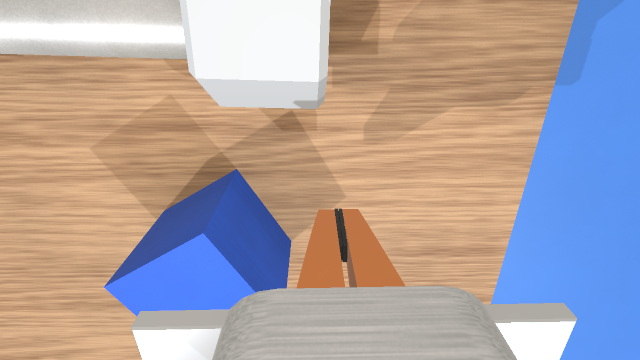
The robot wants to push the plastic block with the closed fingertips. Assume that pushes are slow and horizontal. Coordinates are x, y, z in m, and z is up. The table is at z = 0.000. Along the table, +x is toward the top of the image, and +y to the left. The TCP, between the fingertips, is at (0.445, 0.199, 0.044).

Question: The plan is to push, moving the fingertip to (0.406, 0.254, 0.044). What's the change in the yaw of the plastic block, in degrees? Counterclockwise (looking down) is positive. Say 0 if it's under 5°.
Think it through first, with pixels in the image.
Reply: The push goes from (338, 216) to (219, 288).
In the image, it goes mostly left.
The center of mass is at (215, 259). Projected to the push's height, it's at (208, 278).
The push's line passes below the center of mass.
Pushing left, below the center of mass, turns it clockwise.
Answer: -23
